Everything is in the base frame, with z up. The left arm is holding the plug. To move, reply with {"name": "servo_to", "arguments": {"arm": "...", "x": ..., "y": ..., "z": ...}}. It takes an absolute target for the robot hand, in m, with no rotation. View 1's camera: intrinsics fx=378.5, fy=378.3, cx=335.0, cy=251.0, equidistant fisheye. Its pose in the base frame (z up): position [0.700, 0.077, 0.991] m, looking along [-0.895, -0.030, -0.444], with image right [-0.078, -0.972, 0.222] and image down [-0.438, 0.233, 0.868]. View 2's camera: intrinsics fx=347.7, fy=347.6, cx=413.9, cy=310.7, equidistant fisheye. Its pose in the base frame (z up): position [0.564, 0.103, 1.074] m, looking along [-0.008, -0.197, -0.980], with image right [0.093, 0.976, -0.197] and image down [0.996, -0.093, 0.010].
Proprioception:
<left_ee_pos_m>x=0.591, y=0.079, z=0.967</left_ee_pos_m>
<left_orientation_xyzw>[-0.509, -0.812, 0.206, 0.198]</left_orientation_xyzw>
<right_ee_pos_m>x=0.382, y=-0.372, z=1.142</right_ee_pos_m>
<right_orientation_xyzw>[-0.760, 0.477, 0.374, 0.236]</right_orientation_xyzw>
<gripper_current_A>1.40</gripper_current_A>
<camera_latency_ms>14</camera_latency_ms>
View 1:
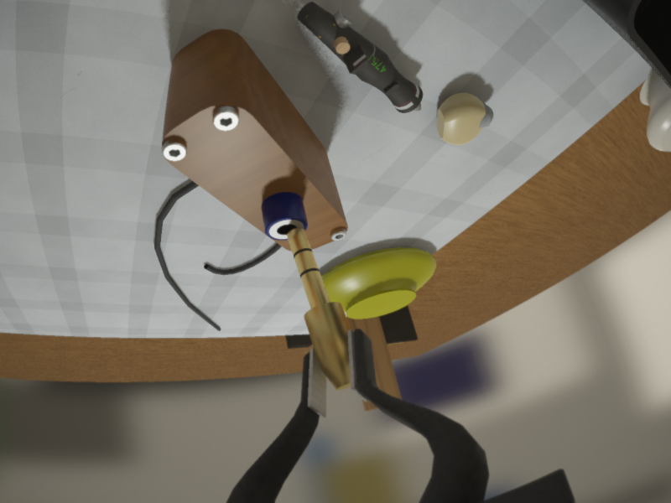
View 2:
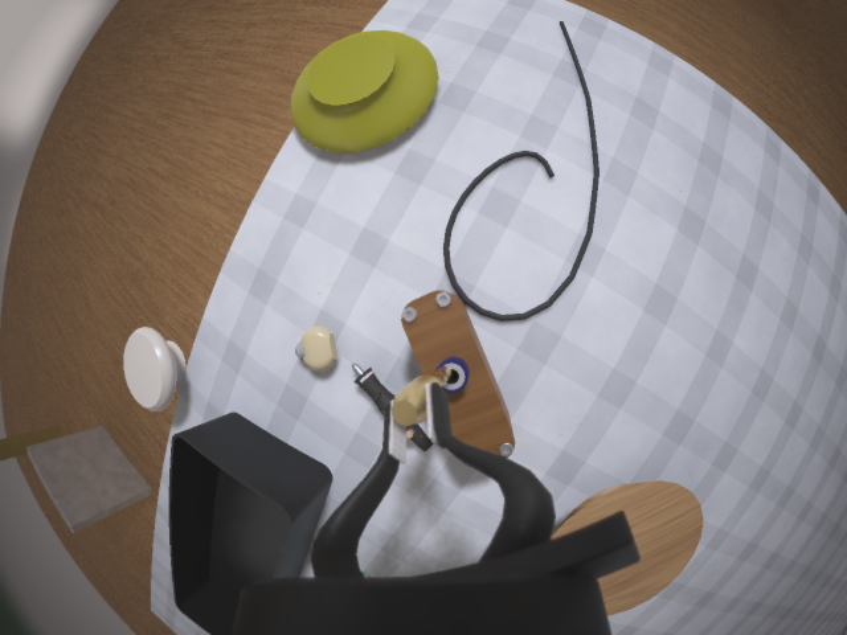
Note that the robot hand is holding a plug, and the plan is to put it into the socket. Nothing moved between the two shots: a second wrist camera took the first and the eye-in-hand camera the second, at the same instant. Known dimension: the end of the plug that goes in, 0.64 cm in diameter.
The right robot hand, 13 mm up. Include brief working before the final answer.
Now at x=0.382, y=-0.372, z=1.142
Move by x=0.000, y=0.000, z=0.013
x: 0.382 + 0.000 = 0.382
y: -0.372 + 0.000 = -0.372
z: 1.142 + 0.013 = 1.155
=> {"name": "servo_to", "arguments": {"arm": "right", "x": 0.382, "y": -0.372, "z": 1.155}}
